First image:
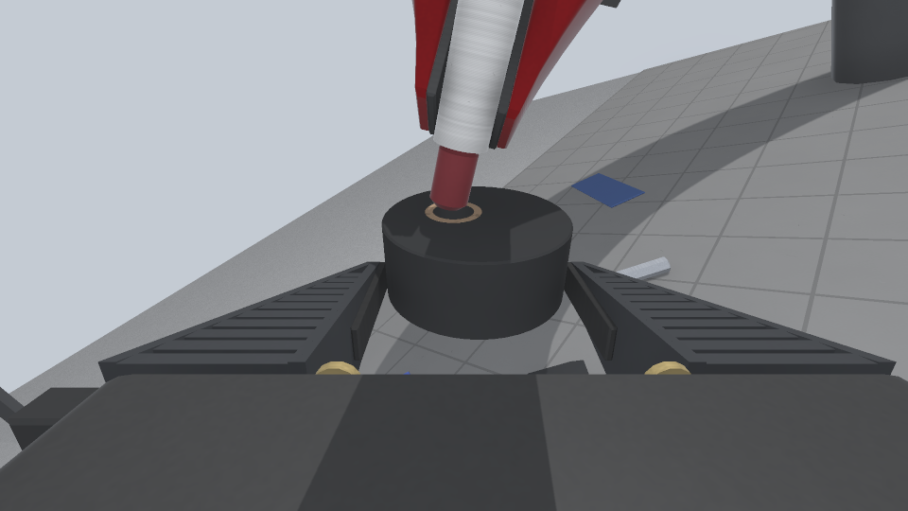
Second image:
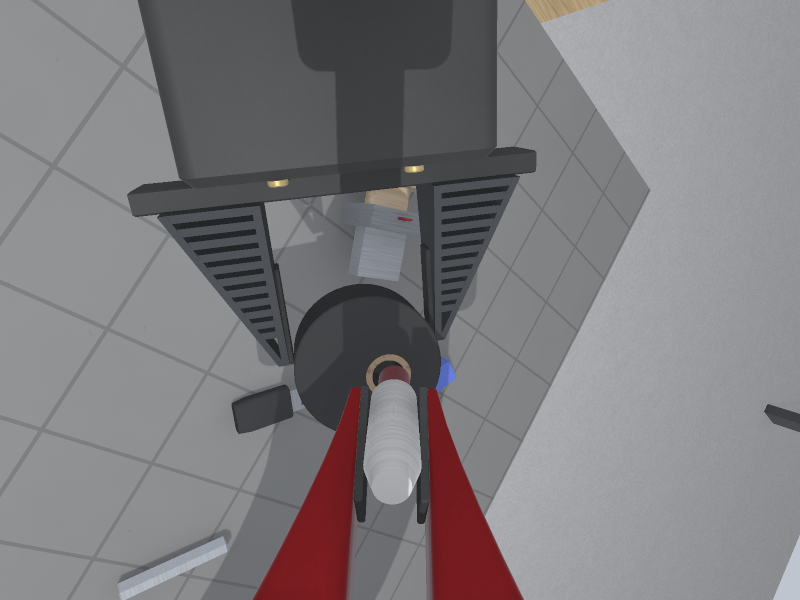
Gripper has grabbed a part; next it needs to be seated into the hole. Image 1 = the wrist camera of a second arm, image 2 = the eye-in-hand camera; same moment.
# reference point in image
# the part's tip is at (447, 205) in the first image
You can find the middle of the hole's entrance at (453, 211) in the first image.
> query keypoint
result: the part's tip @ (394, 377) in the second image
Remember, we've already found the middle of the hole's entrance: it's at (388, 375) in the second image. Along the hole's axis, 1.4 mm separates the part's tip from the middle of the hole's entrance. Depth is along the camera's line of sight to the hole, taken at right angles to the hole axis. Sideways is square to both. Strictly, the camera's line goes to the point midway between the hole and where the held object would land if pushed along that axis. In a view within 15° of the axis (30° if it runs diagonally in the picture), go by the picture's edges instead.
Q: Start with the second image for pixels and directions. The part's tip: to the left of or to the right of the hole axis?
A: Right
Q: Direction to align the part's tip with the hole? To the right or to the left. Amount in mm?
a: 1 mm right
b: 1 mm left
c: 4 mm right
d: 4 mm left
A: b
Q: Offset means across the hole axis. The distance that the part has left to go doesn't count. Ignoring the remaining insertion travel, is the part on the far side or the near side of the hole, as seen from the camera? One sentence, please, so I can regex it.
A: It is on the far side.
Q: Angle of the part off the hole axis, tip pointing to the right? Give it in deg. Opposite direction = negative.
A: 11.2
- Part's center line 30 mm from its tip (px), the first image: (477, 63)
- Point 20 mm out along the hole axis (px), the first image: (453, 121)
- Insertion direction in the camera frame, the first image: [0.00, 0.88, 0.48]
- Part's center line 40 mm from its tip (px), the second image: (392, 457)
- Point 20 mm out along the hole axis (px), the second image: (403, 406)
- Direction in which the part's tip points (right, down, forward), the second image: [0.01, -0.26, 0.96]
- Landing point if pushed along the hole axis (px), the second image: (393, 376)
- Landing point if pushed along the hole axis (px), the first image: (447, 210)
